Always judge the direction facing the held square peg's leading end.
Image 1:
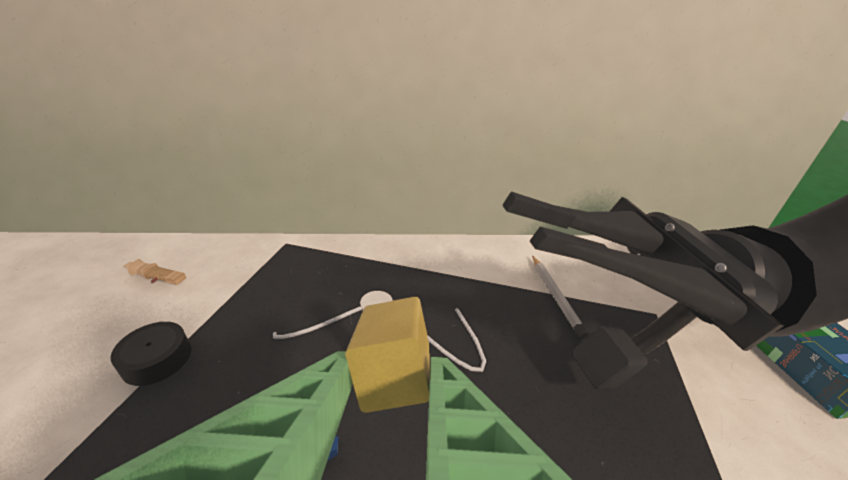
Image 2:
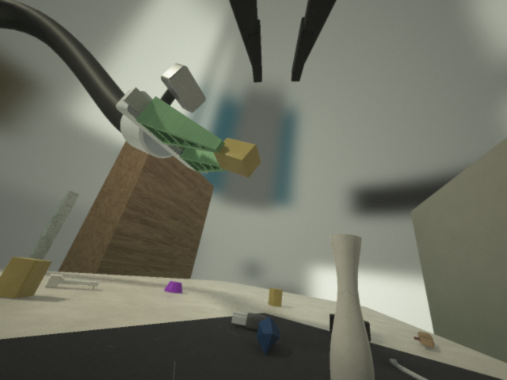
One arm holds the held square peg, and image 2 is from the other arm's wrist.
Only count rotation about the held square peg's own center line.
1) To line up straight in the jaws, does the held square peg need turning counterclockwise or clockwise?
Counterclockwise
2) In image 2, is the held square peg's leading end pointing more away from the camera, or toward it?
Toward
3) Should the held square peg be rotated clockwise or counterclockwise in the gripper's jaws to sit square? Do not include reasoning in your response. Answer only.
Counterclockwise
